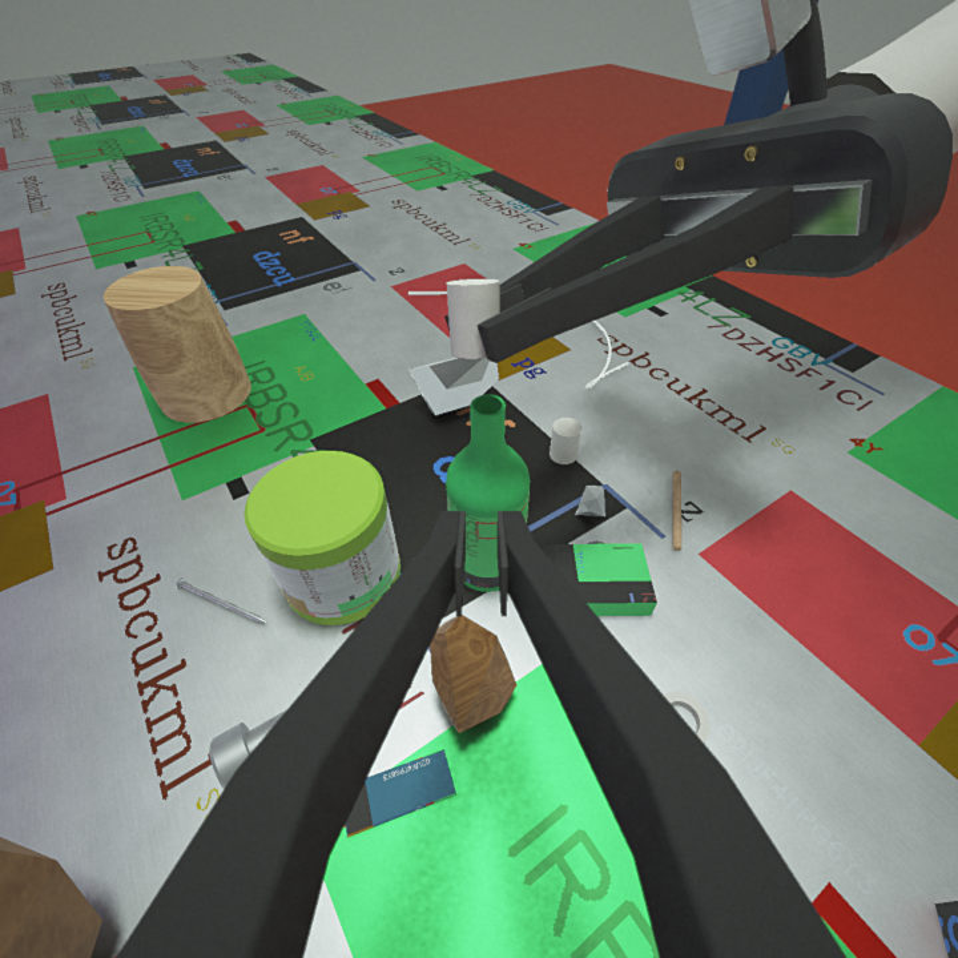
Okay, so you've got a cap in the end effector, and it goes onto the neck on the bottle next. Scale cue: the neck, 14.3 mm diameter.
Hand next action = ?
Tilt the cap's back end 21° towards the camera, pivoting on its bottom. Move the cap 4 mm right and 1 mm away from the camera. Then push it straight on.
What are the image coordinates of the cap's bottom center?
[475, 353]
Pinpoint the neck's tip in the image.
[487, 404]
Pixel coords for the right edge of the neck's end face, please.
[505, 404]
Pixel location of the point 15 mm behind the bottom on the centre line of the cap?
[474, 310]
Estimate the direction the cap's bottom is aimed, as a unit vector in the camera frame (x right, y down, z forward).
[0.04, 0.90, 0.44]
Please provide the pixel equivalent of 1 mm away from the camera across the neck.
1.6
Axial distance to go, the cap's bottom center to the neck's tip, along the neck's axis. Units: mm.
25 mm
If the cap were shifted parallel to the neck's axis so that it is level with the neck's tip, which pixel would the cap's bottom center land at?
[477, 406]
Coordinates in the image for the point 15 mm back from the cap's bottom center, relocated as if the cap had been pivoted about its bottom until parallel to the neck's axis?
[475, 316]
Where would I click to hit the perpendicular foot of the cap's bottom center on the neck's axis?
[487, 352]
